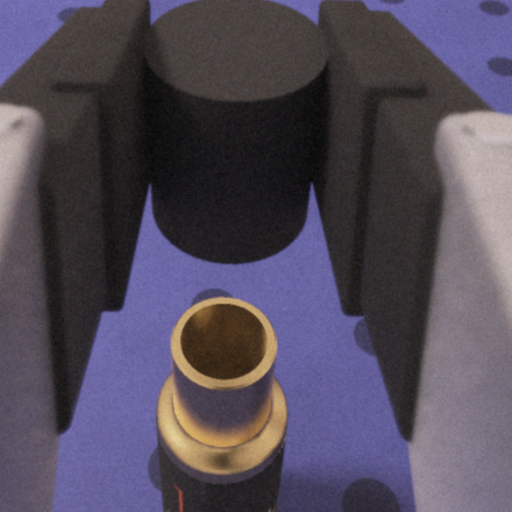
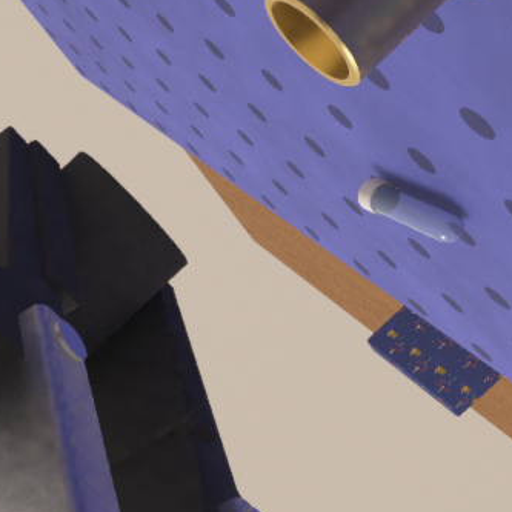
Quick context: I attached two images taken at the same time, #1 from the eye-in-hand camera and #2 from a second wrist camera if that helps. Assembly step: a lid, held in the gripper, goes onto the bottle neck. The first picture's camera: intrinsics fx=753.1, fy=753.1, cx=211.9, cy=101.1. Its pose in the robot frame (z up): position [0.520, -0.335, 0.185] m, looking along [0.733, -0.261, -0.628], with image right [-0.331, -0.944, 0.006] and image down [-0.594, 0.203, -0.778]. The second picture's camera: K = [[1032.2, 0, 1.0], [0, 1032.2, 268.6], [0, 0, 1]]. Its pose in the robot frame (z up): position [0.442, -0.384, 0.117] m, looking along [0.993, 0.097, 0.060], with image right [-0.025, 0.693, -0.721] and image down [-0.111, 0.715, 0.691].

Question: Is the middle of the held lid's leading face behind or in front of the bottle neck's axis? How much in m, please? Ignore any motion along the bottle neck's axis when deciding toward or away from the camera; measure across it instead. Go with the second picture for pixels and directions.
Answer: 0.0004 m in front
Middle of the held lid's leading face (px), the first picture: (229, 204)
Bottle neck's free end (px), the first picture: (223, 339)
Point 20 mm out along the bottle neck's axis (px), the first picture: (225, 264)
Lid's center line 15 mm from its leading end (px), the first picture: (232, 123)
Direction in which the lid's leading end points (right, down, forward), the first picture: [-0.01, 0.78, 0.62]
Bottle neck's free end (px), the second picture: (309, 40)
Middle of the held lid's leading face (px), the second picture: (134, 206)
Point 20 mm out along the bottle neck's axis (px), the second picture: (205, 139)
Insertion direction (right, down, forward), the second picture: [0.72, -0.69, -0.06]
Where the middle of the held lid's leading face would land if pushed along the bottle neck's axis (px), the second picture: (309, 39)
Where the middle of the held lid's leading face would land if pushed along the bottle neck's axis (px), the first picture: (225, 341)
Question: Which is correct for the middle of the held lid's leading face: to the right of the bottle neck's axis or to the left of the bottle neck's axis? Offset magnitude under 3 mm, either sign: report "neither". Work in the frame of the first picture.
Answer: neither
